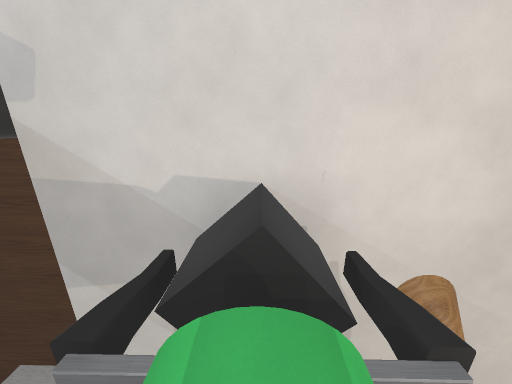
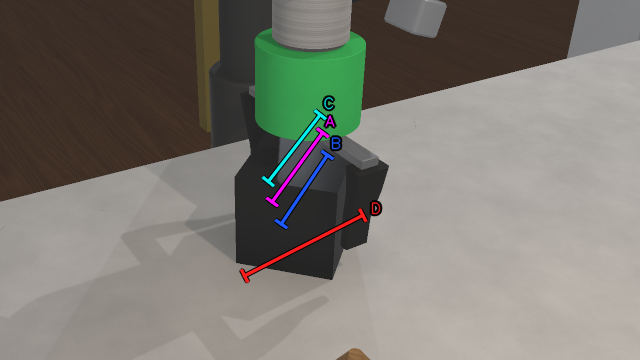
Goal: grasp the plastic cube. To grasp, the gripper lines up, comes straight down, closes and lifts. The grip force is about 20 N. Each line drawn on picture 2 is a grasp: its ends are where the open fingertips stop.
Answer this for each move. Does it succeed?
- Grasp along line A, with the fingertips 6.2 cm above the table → Yes.
